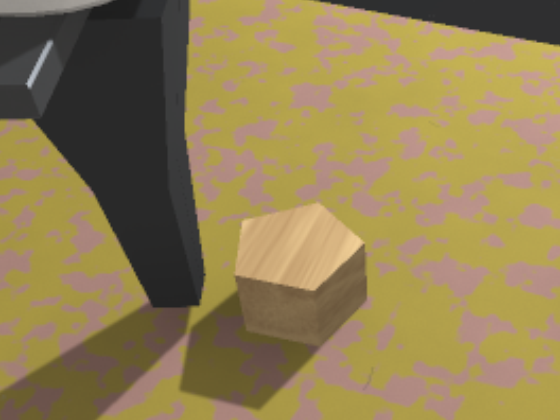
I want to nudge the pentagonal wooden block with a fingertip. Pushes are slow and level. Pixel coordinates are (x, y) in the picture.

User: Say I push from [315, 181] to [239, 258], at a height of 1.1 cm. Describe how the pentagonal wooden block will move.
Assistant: It slides, and turns counterclockwise by about 30° (seen from above).
